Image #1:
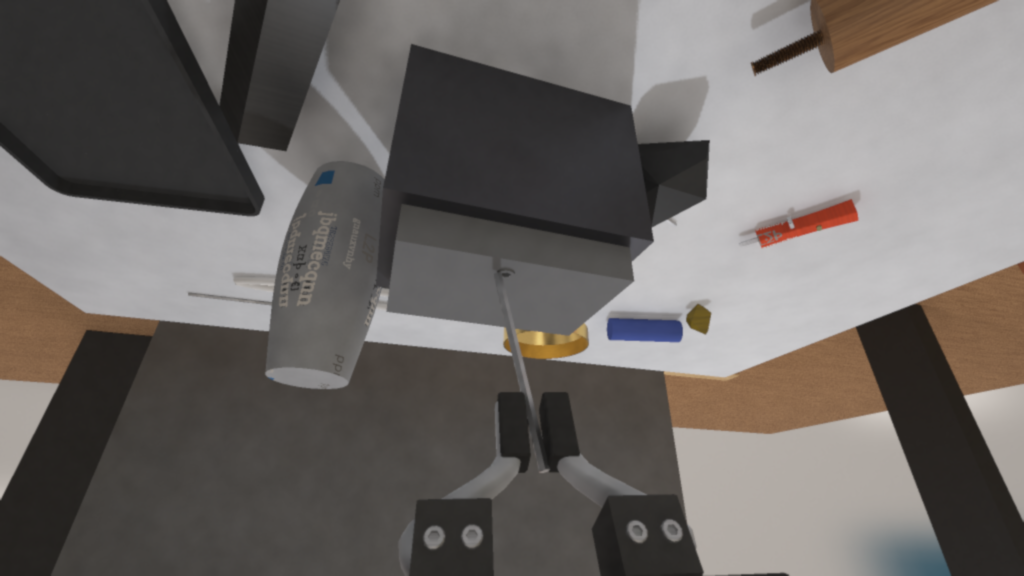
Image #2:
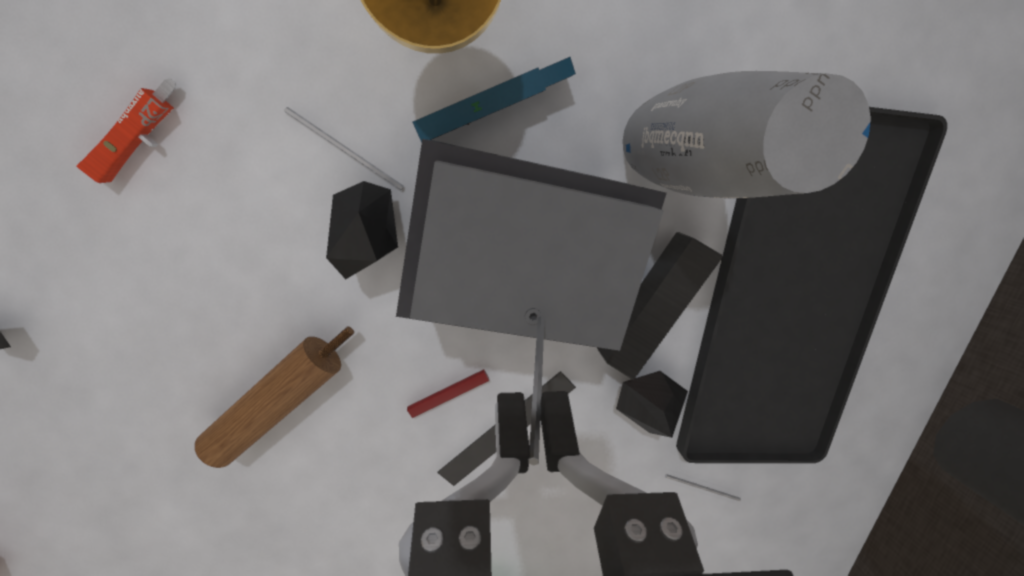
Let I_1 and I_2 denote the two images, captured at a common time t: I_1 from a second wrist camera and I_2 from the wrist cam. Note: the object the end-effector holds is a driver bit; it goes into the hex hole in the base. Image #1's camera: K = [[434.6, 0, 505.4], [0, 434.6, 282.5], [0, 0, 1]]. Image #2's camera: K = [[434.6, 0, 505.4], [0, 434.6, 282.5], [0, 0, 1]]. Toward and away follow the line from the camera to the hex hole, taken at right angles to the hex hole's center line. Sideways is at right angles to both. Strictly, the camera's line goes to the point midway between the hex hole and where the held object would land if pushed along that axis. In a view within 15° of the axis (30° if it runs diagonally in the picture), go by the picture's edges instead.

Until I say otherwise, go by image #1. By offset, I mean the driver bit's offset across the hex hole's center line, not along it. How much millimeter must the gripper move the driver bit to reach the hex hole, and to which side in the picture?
3.1 mm to the right
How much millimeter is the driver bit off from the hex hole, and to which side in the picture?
3.1 mm to the left
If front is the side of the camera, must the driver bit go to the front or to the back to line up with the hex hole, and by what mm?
To the back, 1.2 mm.
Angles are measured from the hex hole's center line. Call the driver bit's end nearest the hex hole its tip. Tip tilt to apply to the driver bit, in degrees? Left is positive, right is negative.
-12°
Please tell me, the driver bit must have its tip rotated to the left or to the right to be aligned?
To the right.
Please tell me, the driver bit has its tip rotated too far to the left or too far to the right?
Too far to the left.
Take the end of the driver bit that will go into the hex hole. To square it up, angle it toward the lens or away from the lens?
Toward the lens
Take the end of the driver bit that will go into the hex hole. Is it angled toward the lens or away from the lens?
Away from the lens
